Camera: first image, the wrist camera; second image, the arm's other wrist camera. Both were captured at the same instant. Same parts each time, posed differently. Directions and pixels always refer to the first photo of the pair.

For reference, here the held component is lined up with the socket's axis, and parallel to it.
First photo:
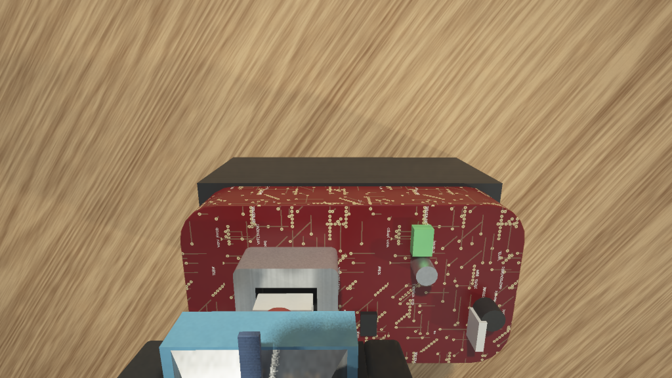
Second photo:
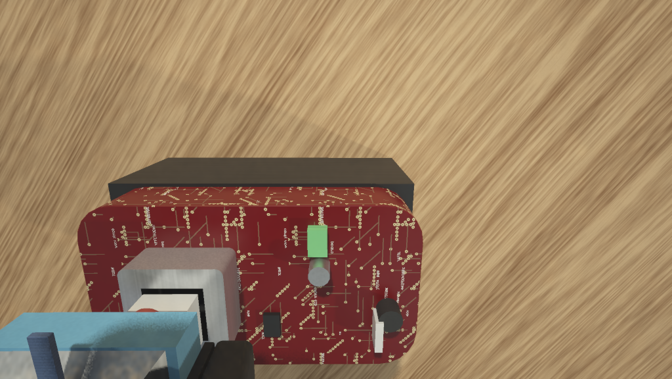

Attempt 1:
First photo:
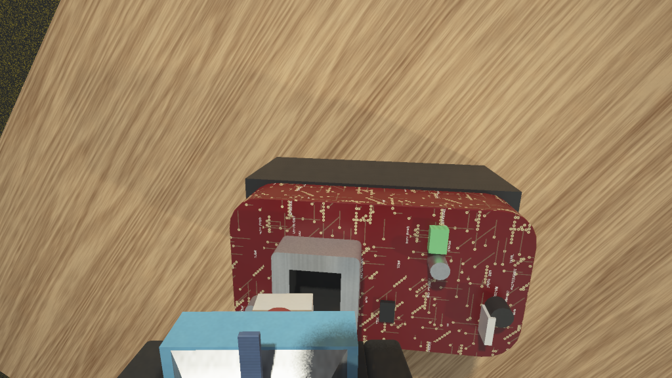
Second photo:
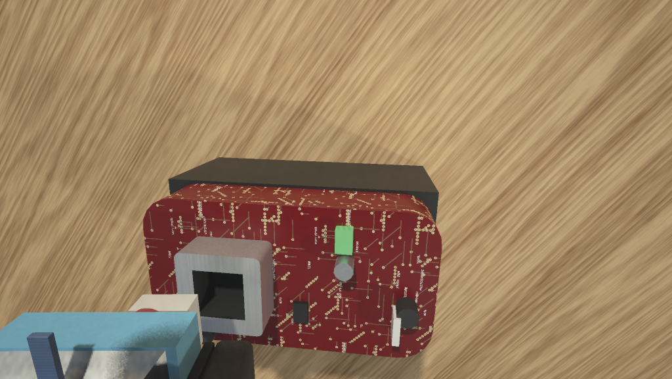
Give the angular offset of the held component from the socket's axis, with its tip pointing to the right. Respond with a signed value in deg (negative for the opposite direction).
-7
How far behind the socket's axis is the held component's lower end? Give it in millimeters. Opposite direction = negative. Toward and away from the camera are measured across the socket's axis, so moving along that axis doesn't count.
-2

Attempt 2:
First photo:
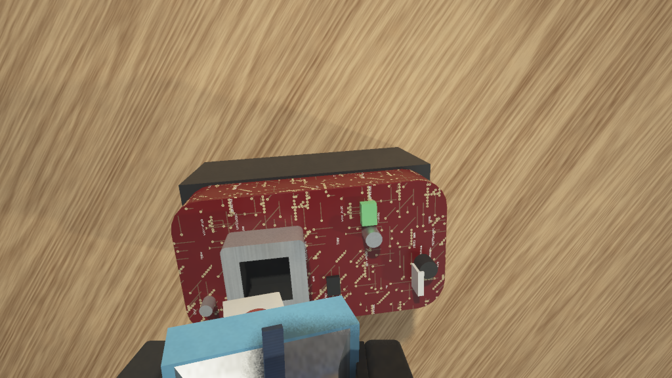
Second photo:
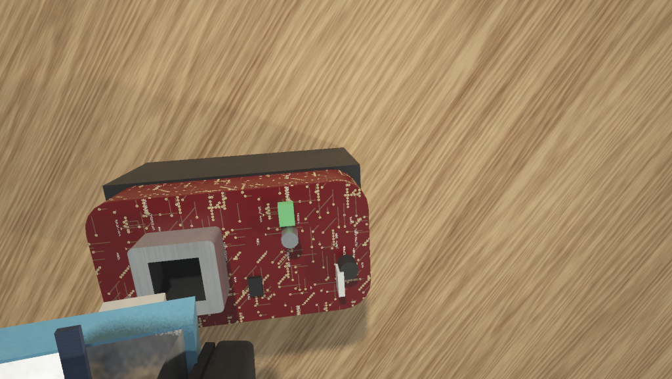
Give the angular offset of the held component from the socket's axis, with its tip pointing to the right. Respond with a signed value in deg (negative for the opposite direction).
-11
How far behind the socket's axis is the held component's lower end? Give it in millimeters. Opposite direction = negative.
-4

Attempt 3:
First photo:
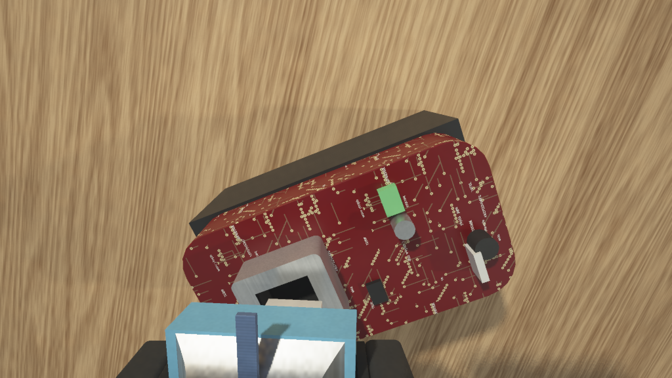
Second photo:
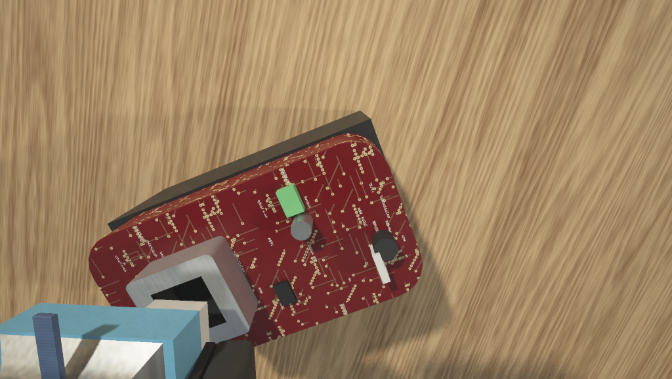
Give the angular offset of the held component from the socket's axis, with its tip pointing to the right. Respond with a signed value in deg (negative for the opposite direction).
6
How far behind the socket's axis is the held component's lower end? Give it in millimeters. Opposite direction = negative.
-1

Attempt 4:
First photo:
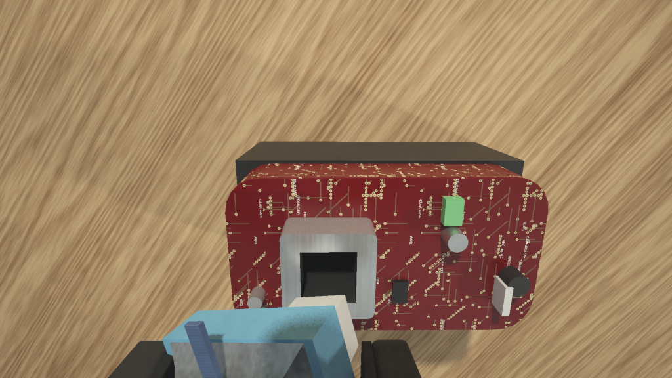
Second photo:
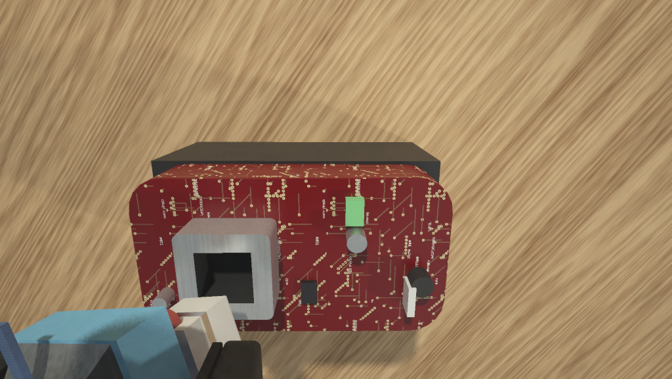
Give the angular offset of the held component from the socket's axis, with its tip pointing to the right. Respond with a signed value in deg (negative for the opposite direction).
21
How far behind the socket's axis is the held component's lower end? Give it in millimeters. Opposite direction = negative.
6

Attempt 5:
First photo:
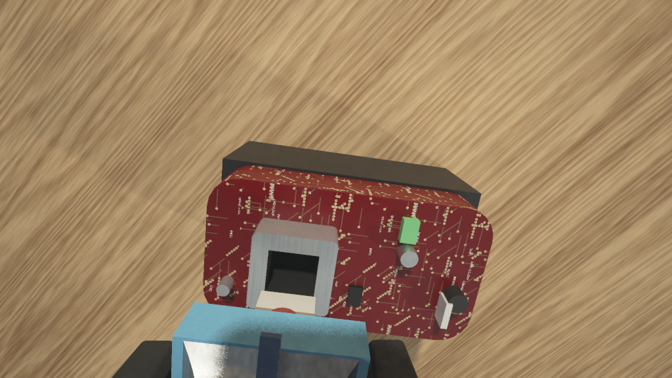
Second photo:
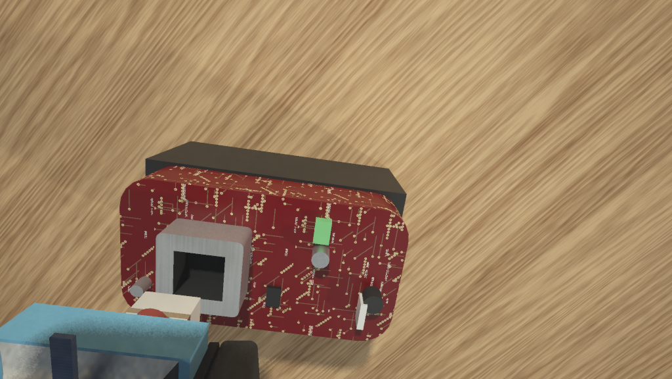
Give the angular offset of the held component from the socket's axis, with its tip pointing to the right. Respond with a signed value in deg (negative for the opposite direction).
0
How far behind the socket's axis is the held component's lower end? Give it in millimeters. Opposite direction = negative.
0
